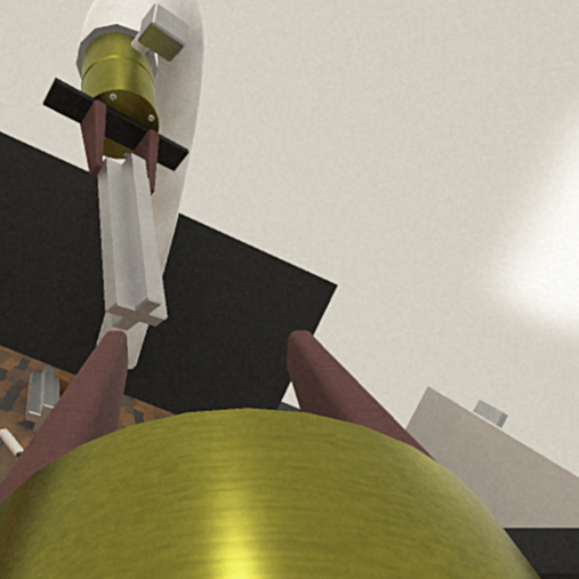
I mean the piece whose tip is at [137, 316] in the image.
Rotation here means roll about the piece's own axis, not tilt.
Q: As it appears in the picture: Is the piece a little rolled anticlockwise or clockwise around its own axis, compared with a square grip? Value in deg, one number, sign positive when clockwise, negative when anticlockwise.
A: 4.6
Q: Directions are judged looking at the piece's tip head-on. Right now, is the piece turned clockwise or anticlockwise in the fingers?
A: clockwise
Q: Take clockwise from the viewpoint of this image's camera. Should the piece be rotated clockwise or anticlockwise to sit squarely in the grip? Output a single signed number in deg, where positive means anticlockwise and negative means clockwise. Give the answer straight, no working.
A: 4.6
